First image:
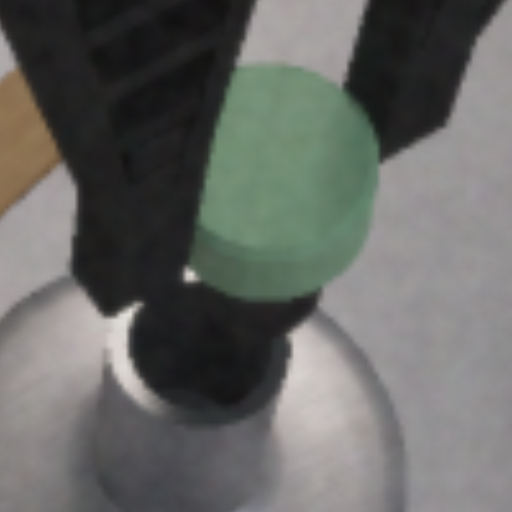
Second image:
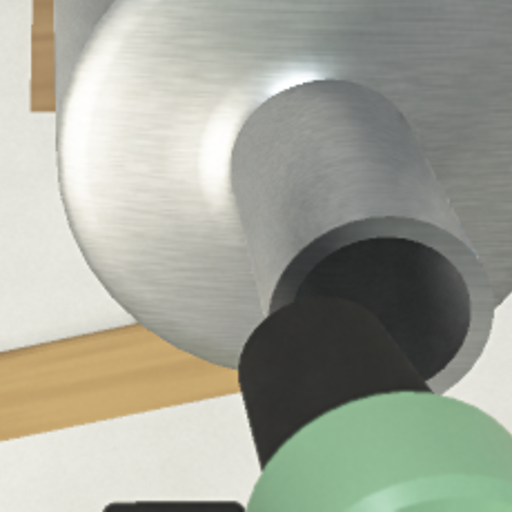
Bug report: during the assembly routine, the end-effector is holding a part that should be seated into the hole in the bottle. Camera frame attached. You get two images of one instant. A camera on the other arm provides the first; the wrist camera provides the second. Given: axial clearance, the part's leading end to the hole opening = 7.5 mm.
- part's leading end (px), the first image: (259, 282)
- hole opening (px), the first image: (199, 343)
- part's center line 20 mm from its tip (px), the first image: (265, 202)
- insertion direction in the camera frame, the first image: [-0.04, 0.48, 0.88]
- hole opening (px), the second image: (380, 317)
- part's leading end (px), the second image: (315, 365)
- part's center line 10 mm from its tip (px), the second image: (349, 437)
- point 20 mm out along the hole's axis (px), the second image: (433, 456)
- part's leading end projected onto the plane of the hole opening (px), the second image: (301, 318)
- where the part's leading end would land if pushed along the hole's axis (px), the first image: (252, 313)
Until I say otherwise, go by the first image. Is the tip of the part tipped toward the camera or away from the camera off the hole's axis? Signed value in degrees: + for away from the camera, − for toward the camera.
4
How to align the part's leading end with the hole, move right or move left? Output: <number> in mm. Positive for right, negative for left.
-4.8
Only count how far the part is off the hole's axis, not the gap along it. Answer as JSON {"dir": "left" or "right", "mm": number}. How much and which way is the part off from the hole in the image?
{"dir": "right", "mm": 4.8}
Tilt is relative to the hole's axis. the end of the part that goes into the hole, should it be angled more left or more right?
left
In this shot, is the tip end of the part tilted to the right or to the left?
It's tilted to the right.
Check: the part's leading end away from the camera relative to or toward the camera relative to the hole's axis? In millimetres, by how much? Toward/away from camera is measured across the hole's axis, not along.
away, 5.1 mm
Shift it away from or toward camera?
Toward
